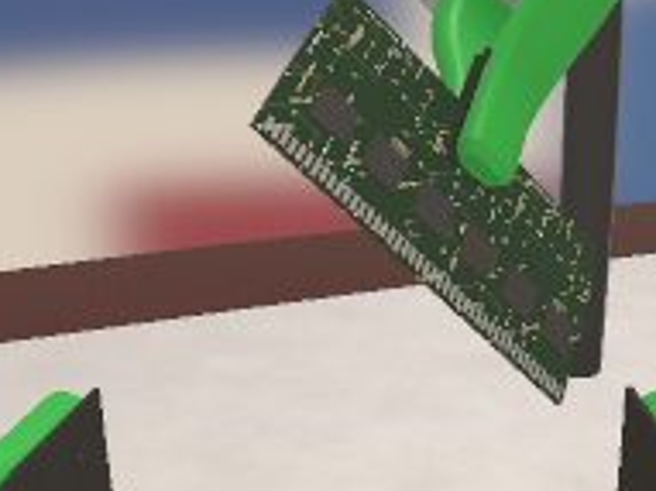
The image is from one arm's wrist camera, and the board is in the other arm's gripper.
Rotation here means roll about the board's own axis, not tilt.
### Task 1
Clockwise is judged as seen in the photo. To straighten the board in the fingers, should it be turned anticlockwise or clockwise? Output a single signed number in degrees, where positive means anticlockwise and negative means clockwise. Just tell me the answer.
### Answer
3
